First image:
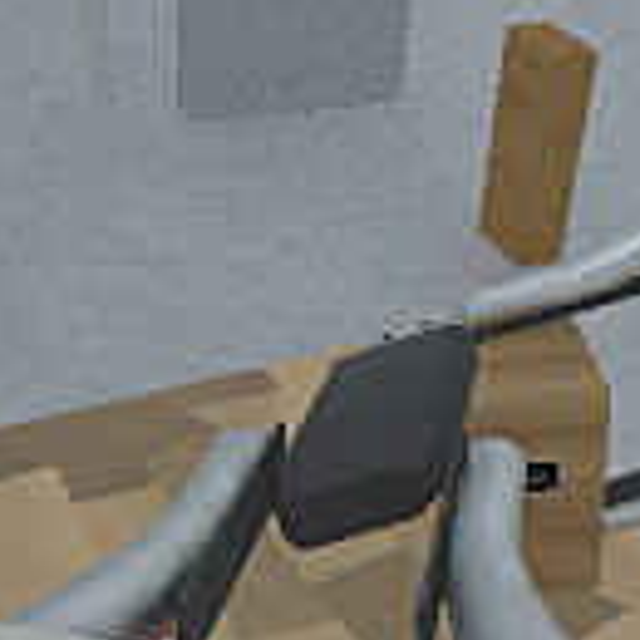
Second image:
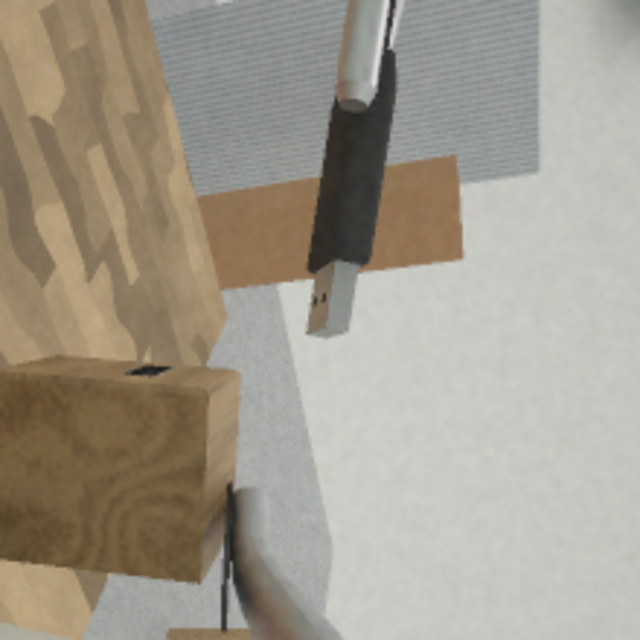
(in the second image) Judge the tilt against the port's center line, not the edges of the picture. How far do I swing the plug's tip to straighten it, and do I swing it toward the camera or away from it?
12°, away from the camera
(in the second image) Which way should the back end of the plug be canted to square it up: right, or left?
It should be canted left.
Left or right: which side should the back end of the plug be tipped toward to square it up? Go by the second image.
Left
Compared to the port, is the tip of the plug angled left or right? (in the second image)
Left.
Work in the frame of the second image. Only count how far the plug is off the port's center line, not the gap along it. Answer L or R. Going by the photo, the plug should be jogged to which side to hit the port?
L
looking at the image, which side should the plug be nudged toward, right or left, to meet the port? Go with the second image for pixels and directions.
left
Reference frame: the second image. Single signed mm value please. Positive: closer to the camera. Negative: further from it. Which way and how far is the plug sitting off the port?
-9.9
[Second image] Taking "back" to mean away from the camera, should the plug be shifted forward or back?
forward
